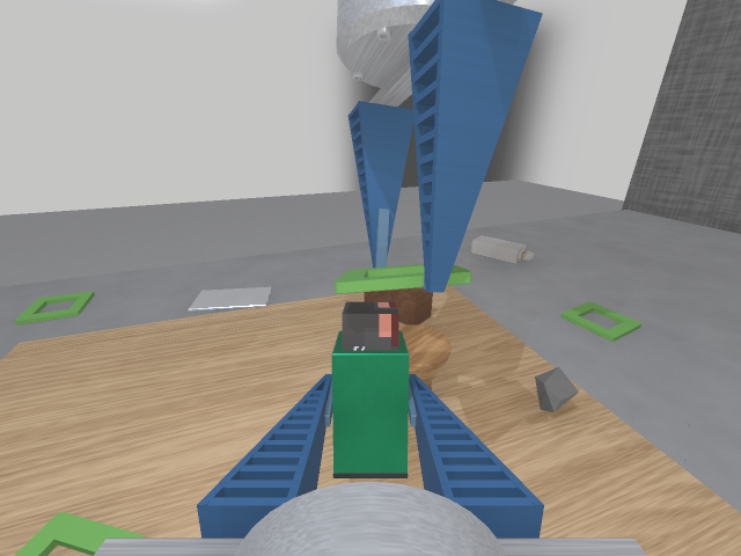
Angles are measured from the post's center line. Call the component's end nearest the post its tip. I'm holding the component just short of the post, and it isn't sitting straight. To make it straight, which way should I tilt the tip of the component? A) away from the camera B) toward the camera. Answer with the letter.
A
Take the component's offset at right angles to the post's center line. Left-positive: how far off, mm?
-12.6 mm
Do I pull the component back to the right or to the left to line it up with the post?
left
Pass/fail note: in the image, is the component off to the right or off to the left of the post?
Off to the right
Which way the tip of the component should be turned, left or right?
It should be turned to the left.
